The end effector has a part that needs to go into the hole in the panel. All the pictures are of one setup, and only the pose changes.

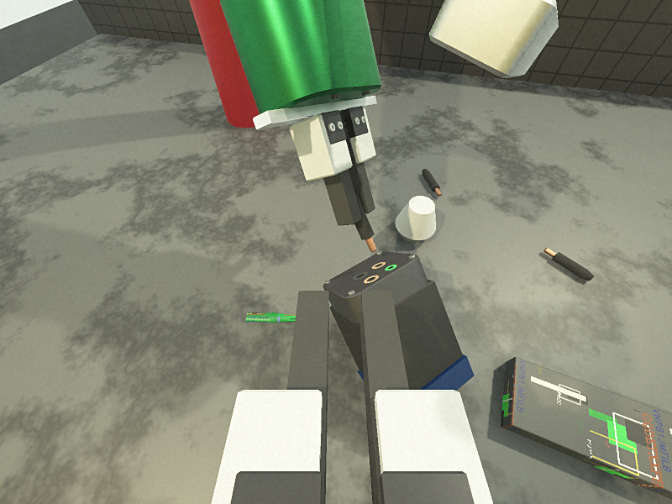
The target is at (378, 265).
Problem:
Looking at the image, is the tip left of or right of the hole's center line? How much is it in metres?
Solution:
0.0010 m right

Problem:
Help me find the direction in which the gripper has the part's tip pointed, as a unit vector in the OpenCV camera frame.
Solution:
[0.42, 0.89, 0.18]

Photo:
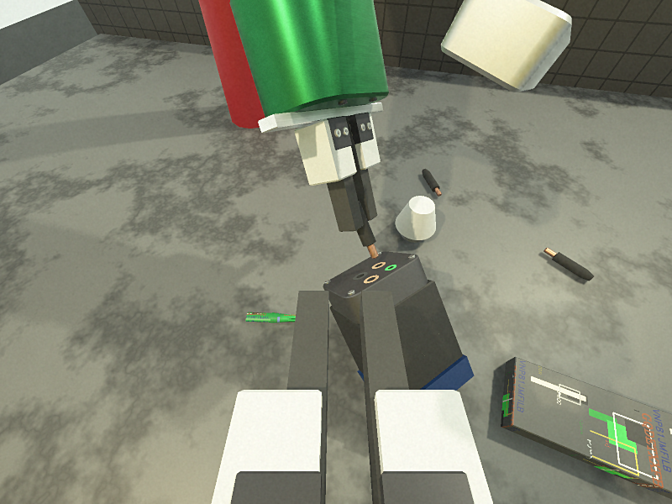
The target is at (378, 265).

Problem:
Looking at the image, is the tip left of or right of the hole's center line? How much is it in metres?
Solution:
0.0000 m

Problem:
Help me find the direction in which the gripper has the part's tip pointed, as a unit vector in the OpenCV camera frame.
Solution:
[0.40, 0.89, 0.20]

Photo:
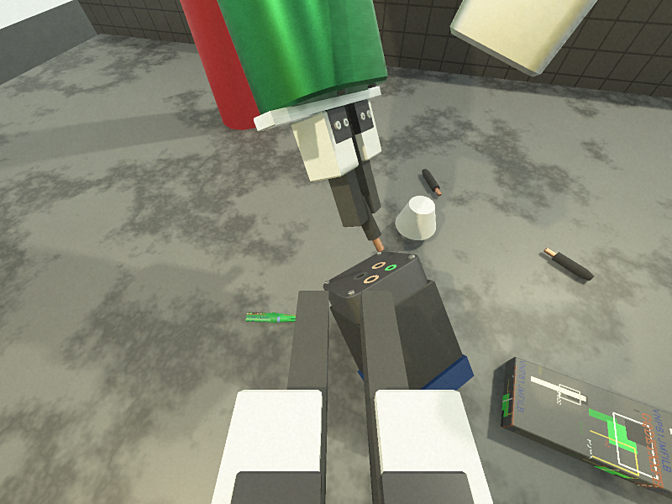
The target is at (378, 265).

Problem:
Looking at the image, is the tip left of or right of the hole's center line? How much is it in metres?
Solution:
0.0056 m right

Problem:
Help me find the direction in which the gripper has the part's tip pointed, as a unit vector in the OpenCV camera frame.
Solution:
[0.45, 0.85, 0.26]

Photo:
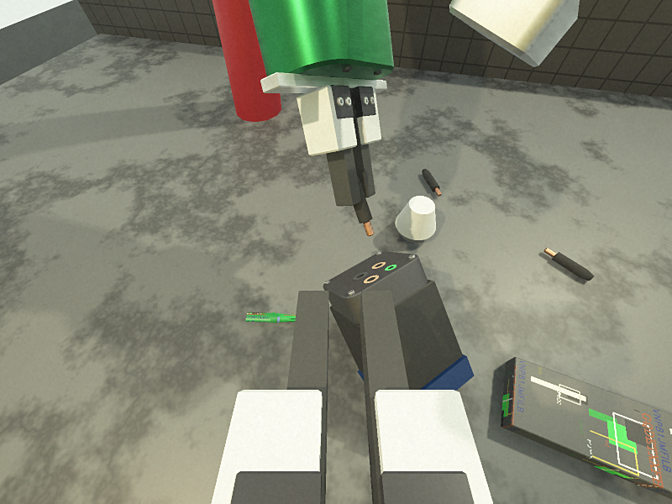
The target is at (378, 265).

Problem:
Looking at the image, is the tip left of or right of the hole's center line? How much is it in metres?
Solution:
0.0032 m right

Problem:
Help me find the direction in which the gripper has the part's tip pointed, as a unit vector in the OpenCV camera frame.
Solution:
[0.35, 0.91, 0.22]

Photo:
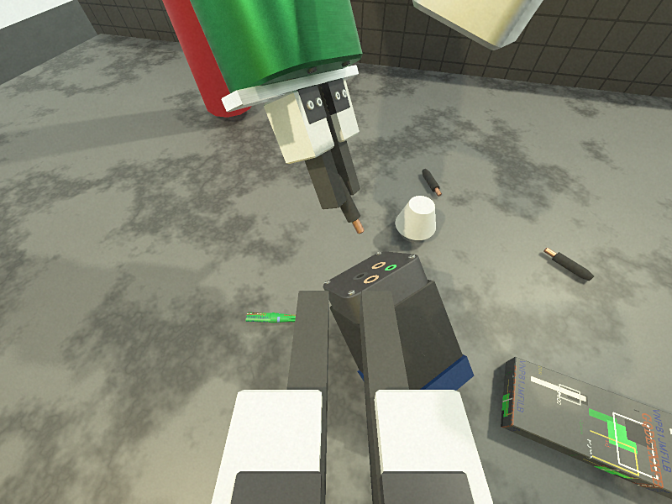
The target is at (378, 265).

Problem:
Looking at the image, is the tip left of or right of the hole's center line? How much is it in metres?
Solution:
0.0023 m left

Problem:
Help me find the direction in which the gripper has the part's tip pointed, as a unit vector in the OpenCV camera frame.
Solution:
[0.46, 0.83, 0.31]

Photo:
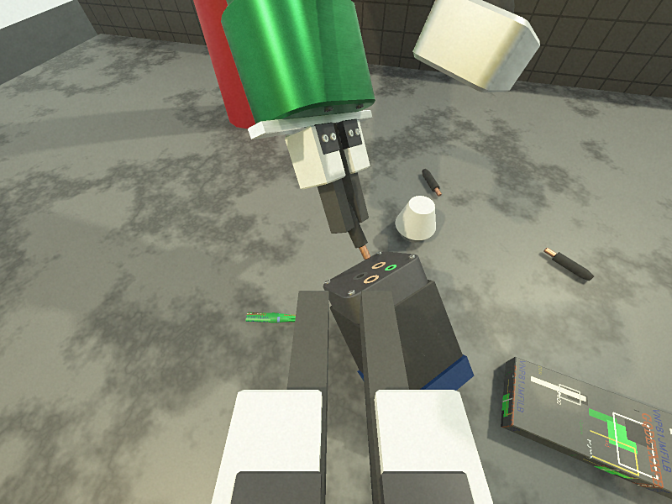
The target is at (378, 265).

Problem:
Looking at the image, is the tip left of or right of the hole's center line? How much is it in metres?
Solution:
0.0054 m left

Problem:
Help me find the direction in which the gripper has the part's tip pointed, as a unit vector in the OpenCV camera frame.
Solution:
[0.42, 0.89, 0.16]

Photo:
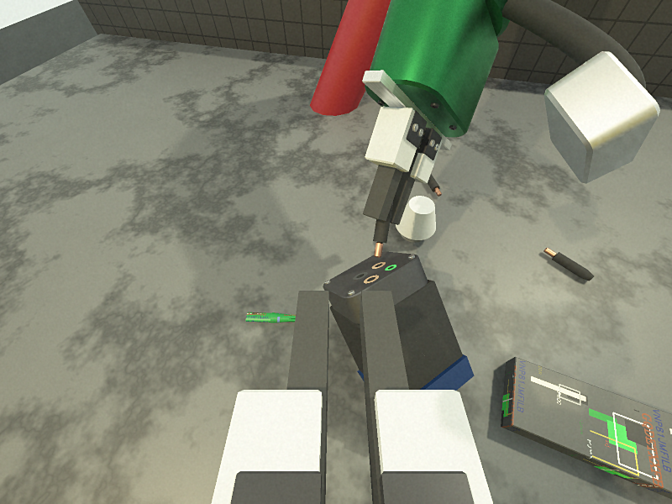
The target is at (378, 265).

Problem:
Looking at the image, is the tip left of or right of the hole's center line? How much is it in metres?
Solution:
0.0014 m right

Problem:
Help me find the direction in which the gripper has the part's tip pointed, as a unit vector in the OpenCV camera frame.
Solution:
[-0.15, 0.99, 0.06]

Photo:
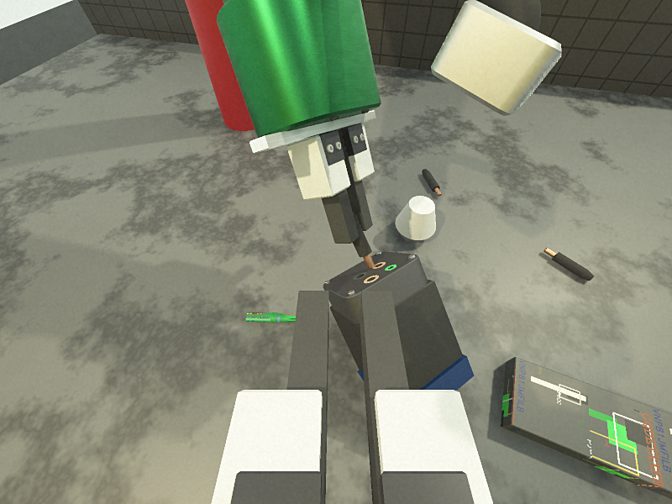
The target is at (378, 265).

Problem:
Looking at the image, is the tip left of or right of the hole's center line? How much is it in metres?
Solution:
0.0052 m left

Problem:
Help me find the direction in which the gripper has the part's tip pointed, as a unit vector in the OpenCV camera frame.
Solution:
[0.42, 0.88, 0.23]
